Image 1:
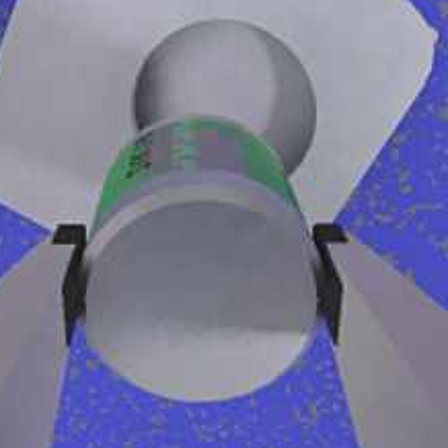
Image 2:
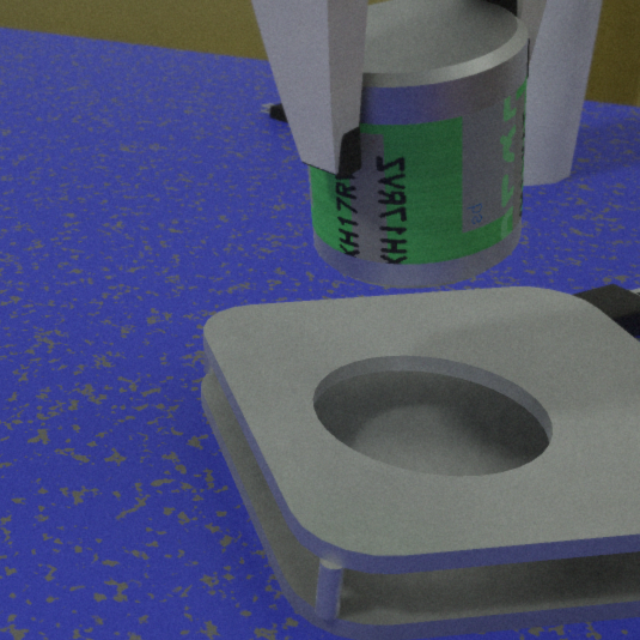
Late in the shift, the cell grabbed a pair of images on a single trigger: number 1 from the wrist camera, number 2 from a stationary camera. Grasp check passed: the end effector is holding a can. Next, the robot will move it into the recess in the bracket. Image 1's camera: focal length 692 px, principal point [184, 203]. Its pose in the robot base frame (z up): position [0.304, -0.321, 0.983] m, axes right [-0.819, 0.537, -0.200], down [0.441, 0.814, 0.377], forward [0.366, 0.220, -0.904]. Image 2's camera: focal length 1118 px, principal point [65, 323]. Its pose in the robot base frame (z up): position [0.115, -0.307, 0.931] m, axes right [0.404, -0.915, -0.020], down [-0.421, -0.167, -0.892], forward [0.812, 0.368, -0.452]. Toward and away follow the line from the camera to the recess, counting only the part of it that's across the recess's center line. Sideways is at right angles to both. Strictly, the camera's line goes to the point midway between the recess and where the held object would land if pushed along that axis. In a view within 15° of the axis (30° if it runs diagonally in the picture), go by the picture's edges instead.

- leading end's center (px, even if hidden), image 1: [196, 201]
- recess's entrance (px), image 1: [221, 115]
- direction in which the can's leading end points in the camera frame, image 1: [0.00, -0.38, 0.92]
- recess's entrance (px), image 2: [429, 410]
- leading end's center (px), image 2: [414, 239]
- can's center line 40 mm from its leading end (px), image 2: [410, 74]
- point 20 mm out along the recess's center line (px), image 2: [440, 335]
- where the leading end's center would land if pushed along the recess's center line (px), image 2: [394, 392]
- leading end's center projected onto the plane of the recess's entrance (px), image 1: [221, 150]
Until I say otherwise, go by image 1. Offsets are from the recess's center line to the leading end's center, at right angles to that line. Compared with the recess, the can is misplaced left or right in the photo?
Right
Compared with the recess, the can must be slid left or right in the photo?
Left
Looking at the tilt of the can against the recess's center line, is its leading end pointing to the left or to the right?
left
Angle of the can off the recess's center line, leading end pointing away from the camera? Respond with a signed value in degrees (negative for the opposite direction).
+5.2
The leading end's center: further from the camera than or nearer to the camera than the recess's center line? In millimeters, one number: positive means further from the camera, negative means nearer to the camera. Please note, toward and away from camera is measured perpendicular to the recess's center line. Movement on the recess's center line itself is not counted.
+9.3
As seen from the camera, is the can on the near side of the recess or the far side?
far
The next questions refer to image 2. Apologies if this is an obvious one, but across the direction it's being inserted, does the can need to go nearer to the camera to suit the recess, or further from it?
nearer
